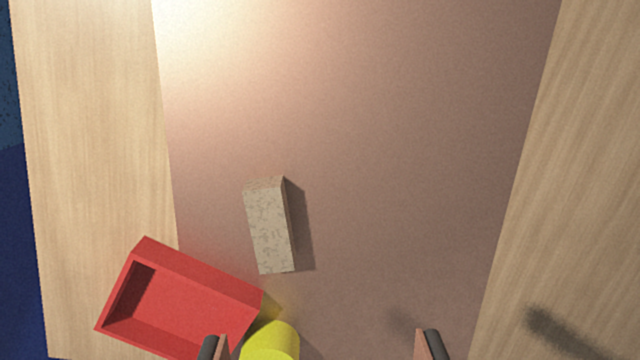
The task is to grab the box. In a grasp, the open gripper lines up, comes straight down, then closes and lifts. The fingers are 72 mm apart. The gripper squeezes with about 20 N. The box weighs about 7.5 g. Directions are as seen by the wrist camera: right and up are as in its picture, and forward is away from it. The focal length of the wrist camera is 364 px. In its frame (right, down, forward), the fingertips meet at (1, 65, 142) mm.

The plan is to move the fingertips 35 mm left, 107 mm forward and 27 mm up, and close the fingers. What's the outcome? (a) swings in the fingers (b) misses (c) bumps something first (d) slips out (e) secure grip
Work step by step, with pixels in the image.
Open fingertips: (217, 236) and (323, 233)
Their height above the table: 8 mm
Way in: clear.
The fingers overlap it by 12 mm from their tips.
Width at the pads: 24 mm
Once gripped, the pads press on it head-on.
Weight: about 7.5 g
Center of mass: (271, 225), 8 mm horizontally from the middle of where it's gripped
The pads can hold that.
Answer: e
